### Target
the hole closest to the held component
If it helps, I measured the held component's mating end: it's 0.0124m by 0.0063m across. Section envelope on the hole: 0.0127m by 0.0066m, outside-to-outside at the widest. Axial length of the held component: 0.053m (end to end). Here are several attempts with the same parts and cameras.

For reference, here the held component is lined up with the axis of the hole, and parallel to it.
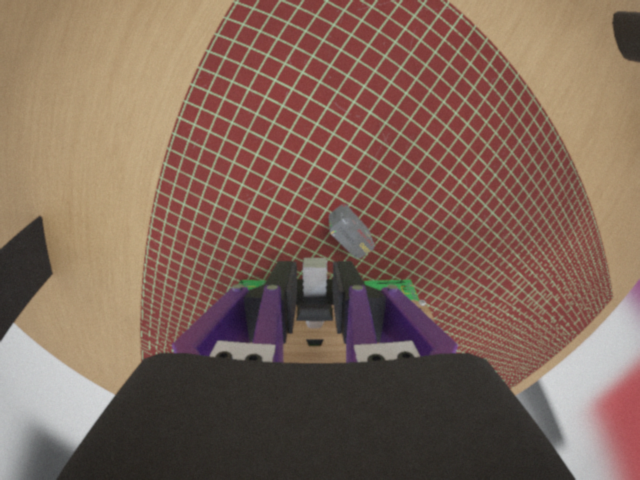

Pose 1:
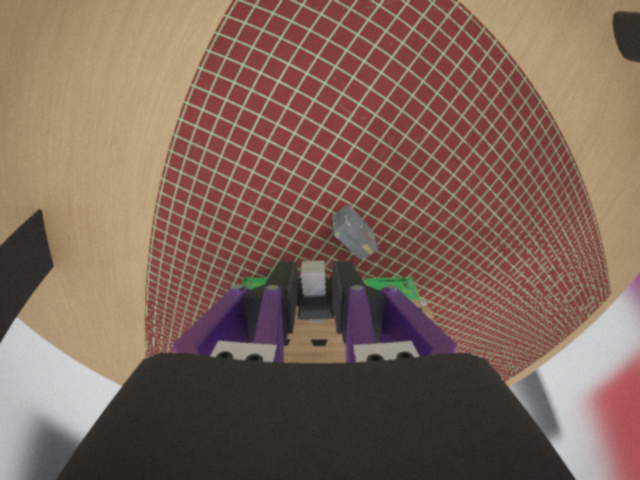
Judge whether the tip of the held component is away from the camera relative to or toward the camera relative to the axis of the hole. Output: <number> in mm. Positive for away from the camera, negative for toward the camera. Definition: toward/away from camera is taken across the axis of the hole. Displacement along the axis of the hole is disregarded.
3
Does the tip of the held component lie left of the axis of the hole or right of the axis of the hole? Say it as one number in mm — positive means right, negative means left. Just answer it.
-2
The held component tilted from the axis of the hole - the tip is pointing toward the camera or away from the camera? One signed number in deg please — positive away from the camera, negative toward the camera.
5
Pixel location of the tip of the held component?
[316, 319]
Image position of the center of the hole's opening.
[319, 342]
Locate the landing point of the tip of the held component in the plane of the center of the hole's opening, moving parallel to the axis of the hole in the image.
[316, 339]
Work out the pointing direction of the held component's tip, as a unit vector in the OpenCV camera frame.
[0.03, 0.75, 0.66]

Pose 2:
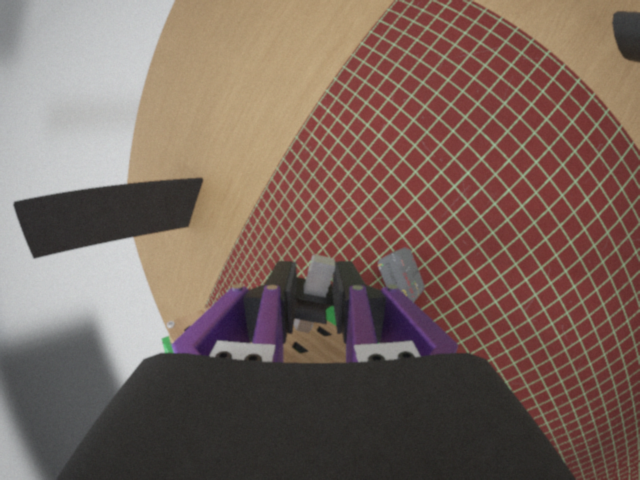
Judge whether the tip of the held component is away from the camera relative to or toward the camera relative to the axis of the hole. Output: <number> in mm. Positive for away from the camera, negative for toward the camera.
-2
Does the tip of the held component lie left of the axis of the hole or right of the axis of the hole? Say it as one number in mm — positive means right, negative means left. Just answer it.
0
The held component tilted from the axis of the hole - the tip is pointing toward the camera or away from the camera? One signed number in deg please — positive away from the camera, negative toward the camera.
2
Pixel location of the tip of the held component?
[302, 328]
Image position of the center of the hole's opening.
[299, 348]
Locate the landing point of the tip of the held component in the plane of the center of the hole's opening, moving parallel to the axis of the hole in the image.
[298, 350]
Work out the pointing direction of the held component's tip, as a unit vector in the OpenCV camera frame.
[-0.26, 0.88, 0.39]

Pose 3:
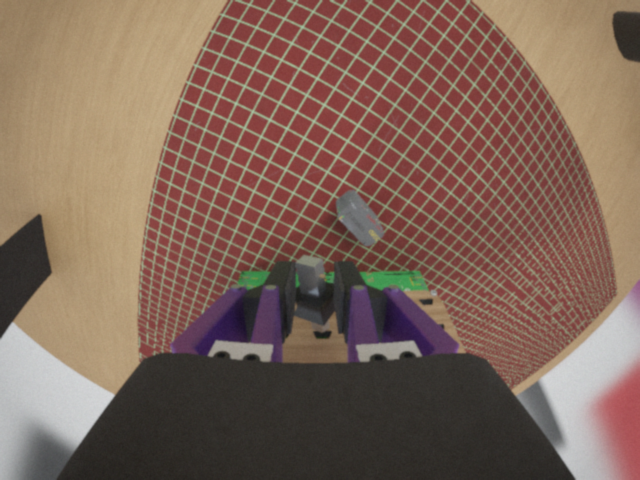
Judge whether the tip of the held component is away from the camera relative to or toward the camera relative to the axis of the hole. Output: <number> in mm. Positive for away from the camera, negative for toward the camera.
0
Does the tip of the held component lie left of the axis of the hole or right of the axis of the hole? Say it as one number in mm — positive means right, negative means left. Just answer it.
-2
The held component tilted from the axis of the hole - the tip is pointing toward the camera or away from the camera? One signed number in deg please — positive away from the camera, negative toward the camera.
-5
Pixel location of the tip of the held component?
[319, 327]
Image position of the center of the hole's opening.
[322, 334]
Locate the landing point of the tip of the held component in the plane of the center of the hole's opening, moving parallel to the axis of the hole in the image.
[319, 334]
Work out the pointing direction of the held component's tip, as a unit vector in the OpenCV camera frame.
[0.11, 0.88, 0.46]

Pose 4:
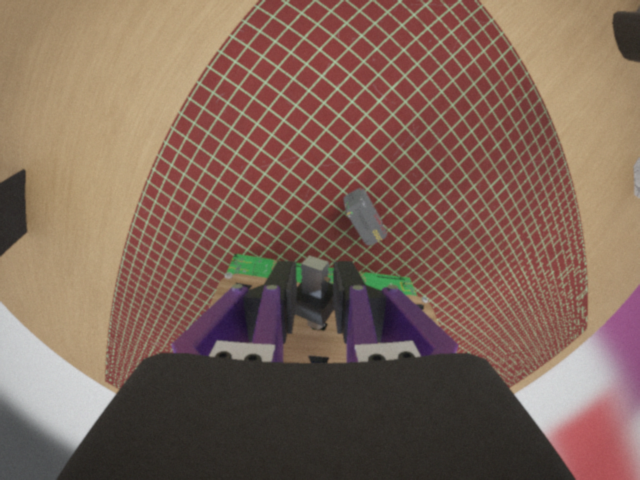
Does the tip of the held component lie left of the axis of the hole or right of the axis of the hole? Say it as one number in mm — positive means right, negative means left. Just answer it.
-2
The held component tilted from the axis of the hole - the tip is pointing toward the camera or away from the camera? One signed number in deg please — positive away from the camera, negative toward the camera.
2
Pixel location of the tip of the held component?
[314, 324]
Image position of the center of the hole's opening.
[318, 326]
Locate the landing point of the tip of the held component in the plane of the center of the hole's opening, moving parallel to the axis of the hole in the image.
[314, 325]
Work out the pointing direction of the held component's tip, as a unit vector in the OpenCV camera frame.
[-0.01, 0.84, 0.54]
